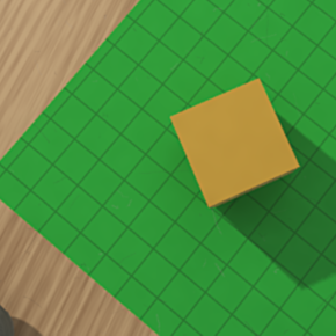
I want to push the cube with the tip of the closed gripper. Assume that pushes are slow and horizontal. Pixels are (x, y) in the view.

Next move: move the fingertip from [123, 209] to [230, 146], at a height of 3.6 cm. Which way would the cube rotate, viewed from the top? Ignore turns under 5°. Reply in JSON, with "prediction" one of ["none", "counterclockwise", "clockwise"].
{"prediction": "none"}
